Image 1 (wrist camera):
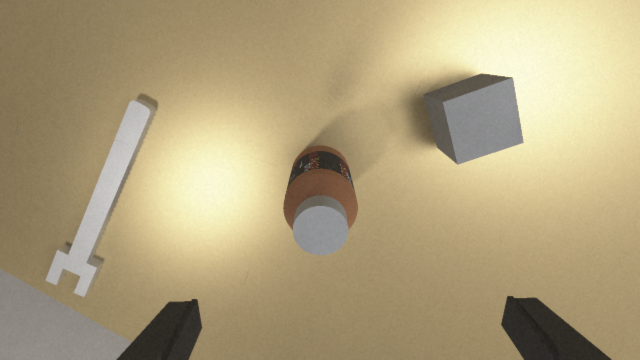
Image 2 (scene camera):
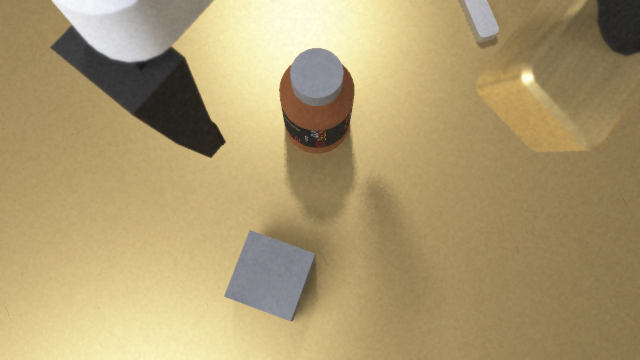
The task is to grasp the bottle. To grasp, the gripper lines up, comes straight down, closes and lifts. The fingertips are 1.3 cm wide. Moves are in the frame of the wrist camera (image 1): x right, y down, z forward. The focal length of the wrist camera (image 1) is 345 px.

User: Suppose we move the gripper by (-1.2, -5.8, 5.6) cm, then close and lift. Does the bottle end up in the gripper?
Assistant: No
